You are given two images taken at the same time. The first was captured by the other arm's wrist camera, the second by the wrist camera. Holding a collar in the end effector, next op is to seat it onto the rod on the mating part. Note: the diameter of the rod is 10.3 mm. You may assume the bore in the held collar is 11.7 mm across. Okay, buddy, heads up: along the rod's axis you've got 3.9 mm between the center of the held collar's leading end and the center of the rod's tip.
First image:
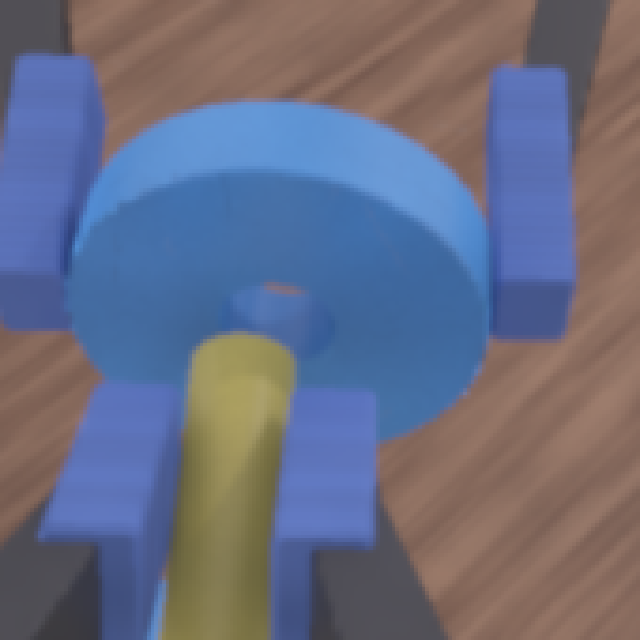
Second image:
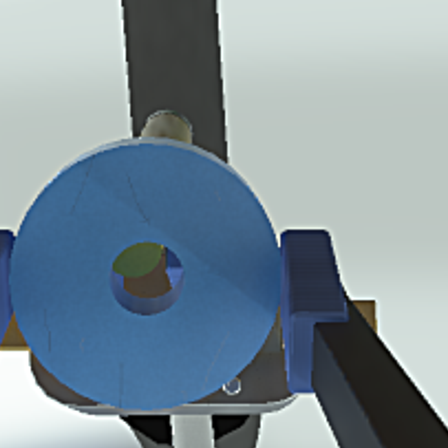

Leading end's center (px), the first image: (277, 324)
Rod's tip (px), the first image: (244, 364)
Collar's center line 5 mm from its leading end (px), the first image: (283, 288)
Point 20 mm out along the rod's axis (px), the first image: (258, 211)
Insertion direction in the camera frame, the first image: [0.00, 0.74, -0.68]
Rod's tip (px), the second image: (131, 248)
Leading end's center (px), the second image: (148, 264)
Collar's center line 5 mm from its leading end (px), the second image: (147, 271)
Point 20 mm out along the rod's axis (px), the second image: (119, 288)
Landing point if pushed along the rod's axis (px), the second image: (149, 256)
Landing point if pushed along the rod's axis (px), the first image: (274, 356)
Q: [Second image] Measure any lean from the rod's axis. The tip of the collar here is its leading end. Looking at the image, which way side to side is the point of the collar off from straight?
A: Left
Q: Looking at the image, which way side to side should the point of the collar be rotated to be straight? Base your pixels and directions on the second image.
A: Right
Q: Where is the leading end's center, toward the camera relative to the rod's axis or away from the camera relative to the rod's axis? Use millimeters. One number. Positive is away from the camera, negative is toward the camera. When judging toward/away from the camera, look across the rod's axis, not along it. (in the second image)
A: 1
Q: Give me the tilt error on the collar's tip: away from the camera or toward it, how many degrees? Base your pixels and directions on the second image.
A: Away from the camera, 5°
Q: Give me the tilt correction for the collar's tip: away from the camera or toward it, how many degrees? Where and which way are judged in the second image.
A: Toward the camera, 5°
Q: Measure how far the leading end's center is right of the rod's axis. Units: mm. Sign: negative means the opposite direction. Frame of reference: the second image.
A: 3
